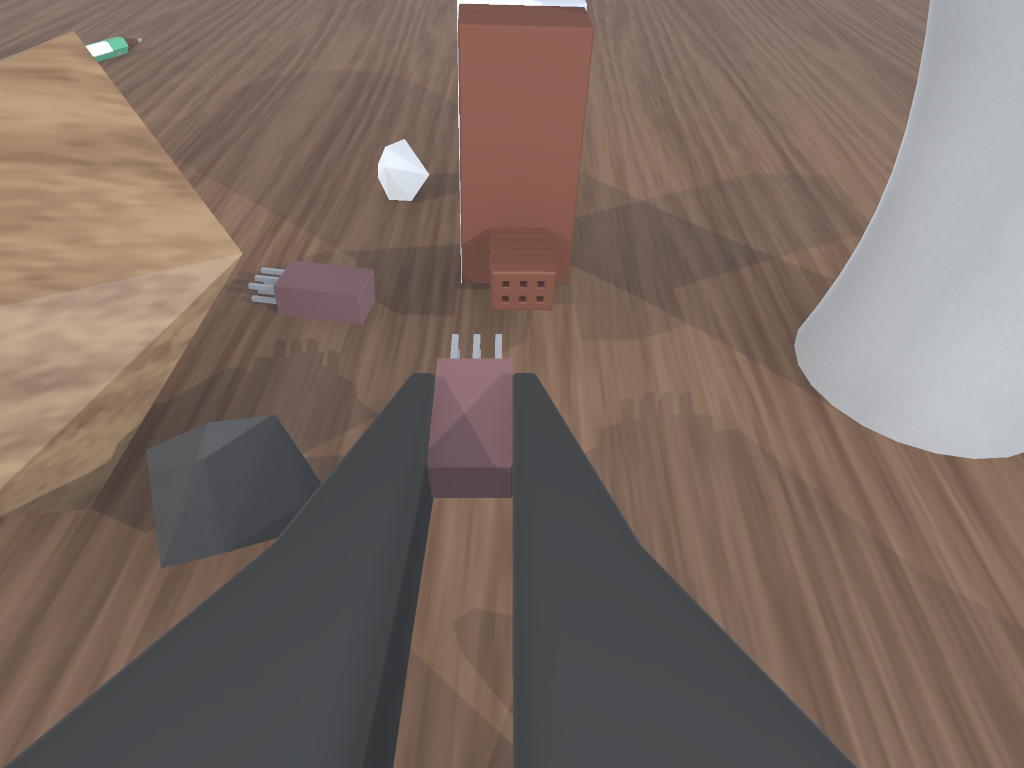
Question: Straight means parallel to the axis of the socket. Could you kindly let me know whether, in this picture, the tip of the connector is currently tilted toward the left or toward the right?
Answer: The tip is tilted toward the right.
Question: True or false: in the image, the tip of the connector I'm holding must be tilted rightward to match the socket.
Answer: False
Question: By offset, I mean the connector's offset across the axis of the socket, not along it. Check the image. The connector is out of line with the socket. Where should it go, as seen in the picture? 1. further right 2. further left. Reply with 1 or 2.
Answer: 1
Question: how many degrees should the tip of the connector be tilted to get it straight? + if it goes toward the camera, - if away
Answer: -7°
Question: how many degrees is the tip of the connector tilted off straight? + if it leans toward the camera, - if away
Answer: +7°
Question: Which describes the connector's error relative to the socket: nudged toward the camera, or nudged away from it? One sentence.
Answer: It's nudged toward the camera.
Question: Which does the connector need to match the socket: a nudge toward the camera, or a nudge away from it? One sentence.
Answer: It needs a nudge away from the camera.
